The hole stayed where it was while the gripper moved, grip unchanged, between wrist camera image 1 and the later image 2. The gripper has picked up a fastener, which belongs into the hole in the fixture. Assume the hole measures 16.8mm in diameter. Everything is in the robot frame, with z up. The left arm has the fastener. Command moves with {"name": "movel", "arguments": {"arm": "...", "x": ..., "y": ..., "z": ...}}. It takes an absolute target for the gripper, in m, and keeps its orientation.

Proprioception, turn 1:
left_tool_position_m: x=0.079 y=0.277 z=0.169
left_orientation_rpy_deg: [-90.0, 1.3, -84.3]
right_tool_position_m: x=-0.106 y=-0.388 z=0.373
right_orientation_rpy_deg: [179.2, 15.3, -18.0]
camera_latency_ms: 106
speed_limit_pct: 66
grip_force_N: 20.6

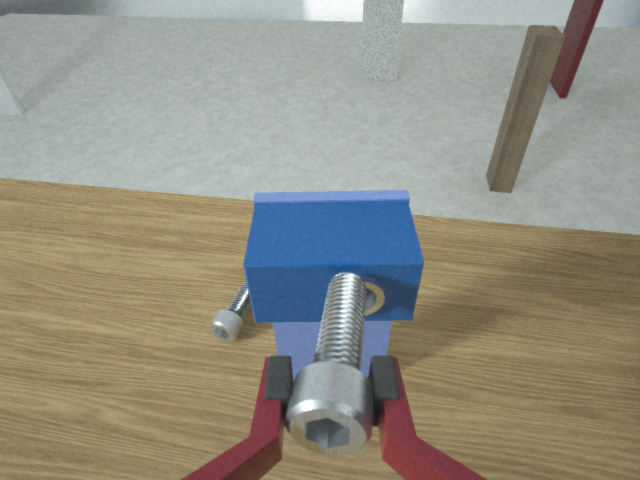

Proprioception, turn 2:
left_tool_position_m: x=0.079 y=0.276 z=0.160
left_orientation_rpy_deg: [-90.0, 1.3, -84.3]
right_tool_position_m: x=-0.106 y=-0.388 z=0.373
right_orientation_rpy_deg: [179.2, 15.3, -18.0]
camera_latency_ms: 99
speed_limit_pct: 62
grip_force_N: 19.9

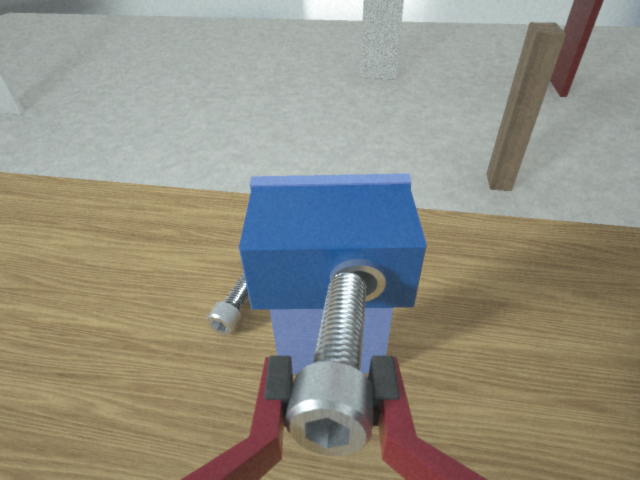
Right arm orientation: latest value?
[179.2, 15.3, -18.0]
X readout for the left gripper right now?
0.079
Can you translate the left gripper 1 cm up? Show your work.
Now at x=0.079 y=0.276 z=0.160
Move by x=0.000 y=0.000 z=0.010
x: 0.079 + 0.000 = 0.079
y: 0.276 + 0.000 = 0.276
z: 0.160 + 0.010 = 0.170
Answer: {"name": "movel", "arguments": {"arm": "left", "x": 0.079, "y": 0.276, "z": 0.170}}
